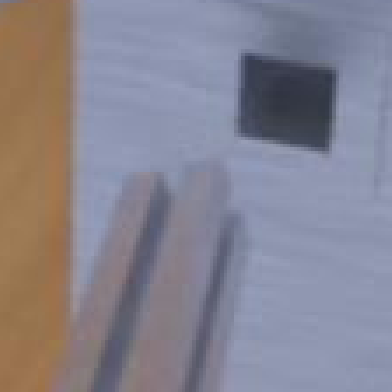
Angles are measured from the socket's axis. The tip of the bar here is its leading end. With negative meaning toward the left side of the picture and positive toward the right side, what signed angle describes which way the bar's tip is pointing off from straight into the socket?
-8°
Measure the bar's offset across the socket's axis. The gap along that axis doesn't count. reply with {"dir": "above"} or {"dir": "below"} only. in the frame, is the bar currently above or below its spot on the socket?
{"dir": "below"}
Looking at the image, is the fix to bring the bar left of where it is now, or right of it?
The fix is to bring it right.
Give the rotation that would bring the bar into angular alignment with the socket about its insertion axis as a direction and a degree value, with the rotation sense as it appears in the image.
clockwise 22 deg
